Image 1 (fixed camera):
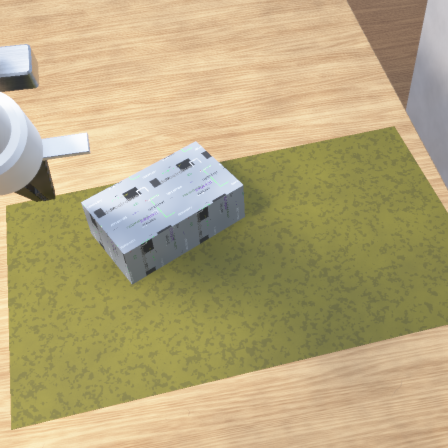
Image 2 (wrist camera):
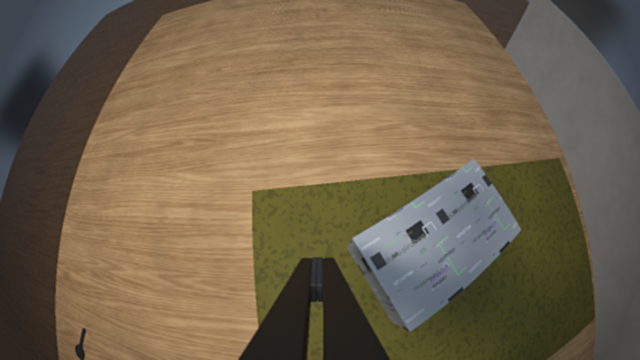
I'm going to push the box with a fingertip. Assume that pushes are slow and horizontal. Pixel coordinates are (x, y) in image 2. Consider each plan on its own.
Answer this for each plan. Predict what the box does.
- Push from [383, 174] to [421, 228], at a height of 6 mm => It slides along with almost no turn.
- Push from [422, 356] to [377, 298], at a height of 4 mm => It slides, and turns clockwise by about 15° (seen from above).
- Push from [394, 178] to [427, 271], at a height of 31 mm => It slides, and turns counterclockwise by about 40° (seen from above).
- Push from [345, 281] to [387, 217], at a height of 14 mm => It slides, and turns clockwise by about 25° (seen from above).
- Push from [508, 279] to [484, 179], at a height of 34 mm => It slides, and turns counterclockwise by about 35° (seen from above).
